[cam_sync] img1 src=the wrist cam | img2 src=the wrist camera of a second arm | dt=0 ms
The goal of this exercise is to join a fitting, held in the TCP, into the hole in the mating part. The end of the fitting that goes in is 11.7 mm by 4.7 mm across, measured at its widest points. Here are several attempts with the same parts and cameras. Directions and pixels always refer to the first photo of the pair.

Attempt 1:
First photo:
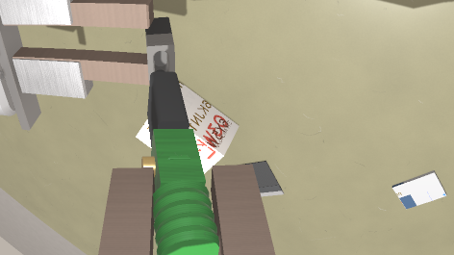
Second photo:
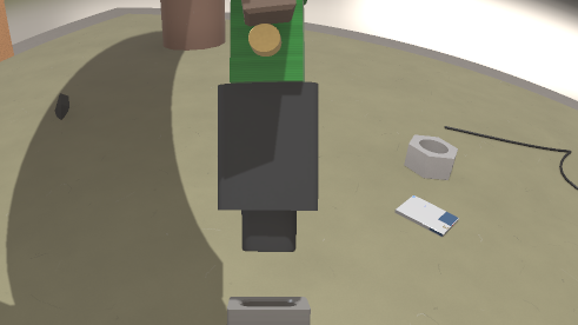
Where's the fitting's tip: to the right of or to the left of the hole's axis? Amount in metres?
0.0017 m left
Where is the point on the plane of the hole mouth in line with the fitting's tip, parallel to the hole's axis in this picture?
(157, 65)
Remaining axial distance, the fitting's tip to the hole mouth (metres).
0.0120 m

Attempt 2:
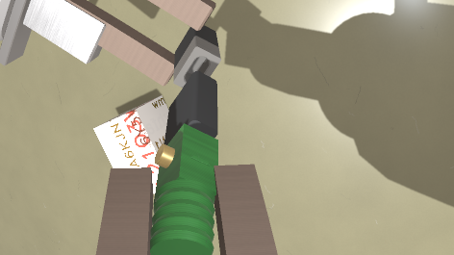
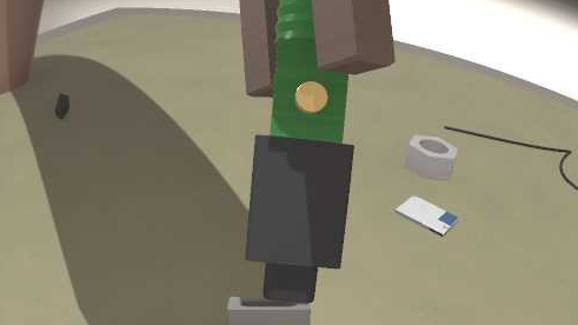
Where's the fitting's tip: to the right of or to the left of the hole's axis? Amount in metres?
0.0015 m left
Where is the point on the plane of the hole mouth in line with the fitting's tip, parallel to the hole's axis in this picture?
(193, 81)
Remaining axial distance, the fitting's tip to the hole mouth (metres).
0.0006 m

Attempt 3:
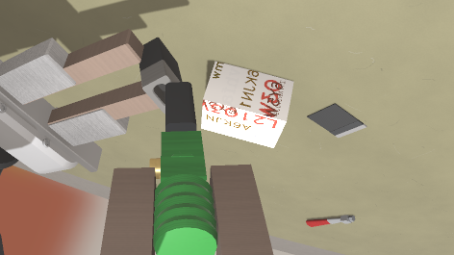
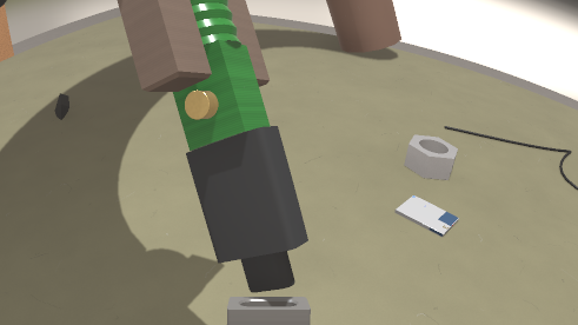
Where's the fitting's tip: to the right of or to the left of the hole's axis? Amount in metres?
0.0050 m right
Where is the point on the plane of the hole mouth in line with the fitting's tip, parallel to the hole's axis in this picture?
(177, 91)
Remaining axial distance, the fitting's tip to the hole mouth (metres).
0.0023 m

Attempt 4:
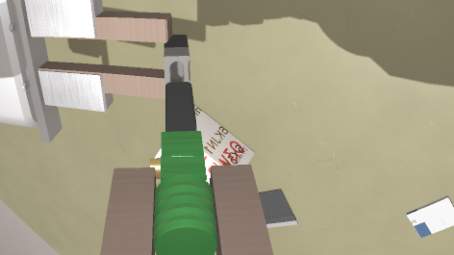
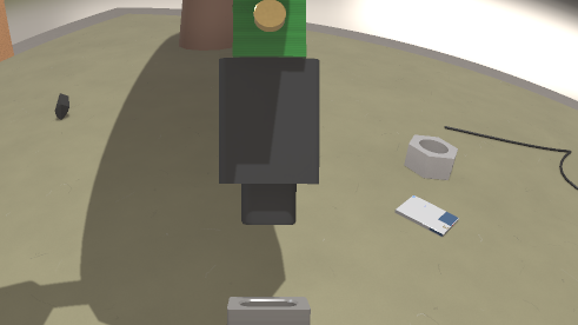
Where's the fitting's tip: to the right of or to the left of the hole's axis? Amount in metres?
0.0000 m
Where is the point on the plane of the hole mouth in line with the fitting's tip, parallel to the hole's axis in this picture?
(177, 75)
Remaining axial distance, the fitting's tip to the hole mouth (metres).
0.0176 m

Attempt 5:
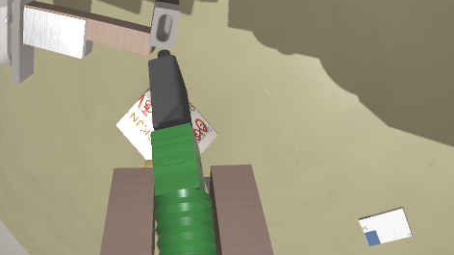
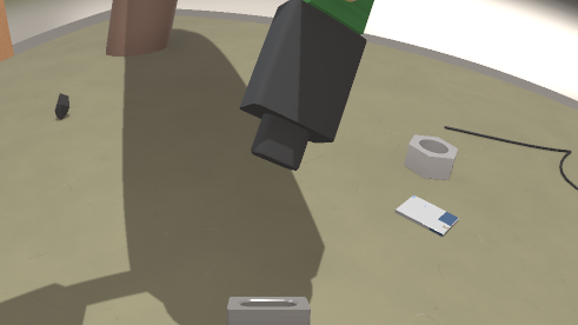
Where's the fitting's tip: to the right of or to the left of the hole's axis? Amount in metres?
0.0008 m right
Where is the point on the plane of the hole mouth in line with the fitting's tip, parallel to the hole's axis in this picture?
(166, 31)
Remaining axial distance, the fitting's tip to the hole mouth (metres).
0.0311 m

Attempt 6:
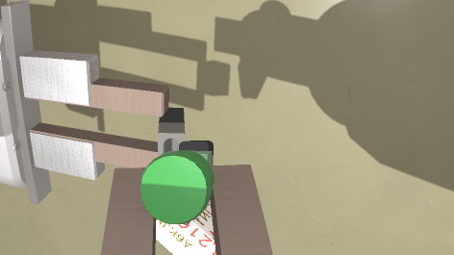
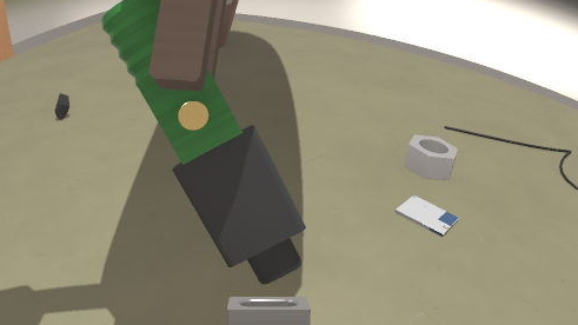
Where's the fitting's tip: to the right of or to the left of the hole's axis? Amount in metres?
0.0127 m right
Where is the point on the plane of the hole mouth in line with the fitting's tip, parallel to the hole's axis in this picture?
(202, 160)
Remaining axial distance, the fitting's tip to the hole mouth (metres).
0.0041 m
